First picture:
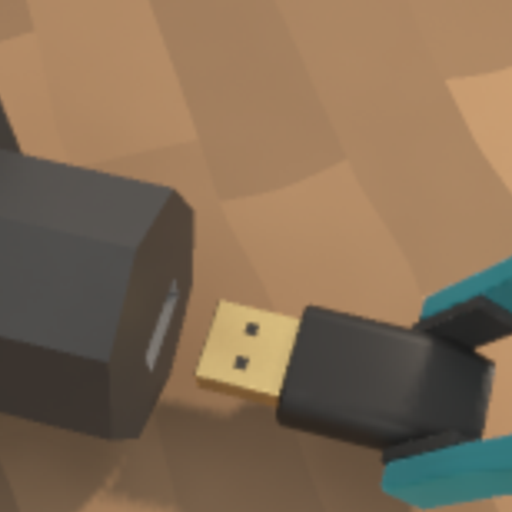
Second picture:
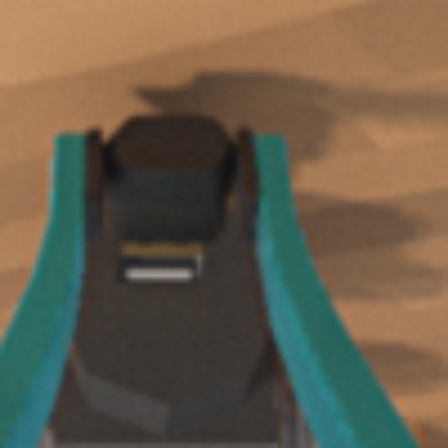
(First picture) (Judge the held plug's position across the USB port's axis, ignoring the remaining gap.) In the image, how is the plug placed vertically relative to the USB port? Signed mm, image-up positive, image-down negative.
-1 mm
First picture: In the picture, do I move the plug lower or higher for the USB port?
Move it higher in the picture.
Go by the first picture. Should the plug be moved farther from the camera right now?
No
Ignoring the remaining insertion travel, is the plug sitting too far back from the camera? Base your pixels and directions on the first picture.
Yes.
